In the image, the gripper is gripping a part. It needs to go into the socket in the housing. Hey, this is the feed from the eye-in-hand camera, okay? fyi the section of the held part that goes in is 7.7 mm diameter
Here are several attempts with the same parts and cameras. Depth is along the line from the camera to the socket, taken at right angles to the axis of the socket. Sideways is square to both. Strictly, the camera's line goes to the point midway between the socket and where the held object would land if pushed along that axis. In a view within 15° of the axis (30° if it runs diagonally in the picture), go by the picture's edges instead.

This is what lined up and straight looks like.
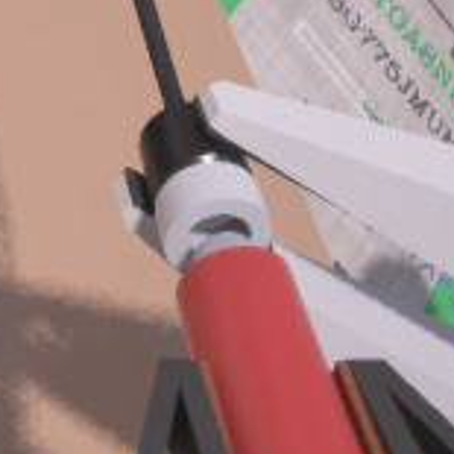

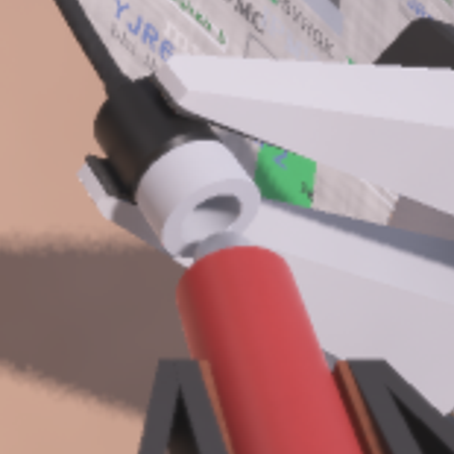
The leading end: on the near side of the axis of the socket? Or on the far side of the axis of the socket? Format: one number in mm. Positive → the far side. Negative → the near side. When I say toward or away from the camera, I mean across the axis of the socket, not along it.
2
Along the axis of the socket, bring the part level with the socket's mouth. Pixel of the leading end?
(208, 232)
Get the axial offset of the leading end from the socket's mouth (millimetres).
4

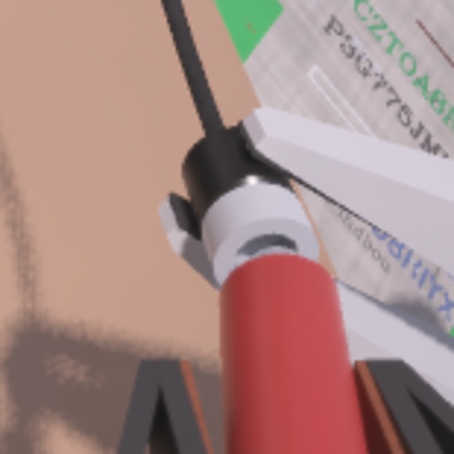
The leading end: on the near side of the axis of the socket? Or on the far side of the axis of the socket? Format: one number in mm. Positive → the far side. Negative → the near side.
-1
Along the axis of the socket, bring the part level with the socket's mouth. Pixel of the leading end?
(267, 251)
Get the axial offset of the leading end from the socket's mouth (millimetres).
4

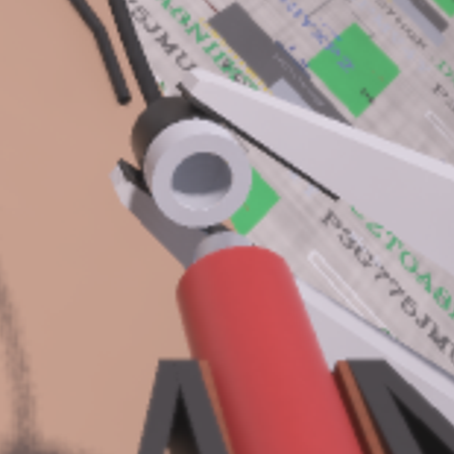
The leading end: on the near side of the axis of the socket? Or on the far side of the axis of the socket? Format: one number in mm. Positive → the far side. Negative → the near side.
4
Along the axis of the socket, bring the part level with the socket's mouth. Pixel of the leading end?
(198, 210)
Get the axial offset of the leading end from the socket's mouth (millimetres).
16

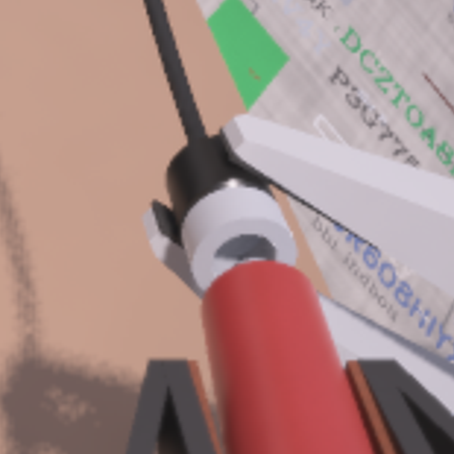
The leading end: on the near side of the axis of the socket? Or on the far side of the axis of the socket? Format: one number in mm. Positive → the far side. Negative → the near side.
0
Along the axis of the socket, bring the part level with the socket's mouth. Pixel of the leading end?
(244, 261)
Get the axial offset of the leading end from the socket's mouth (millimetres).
5
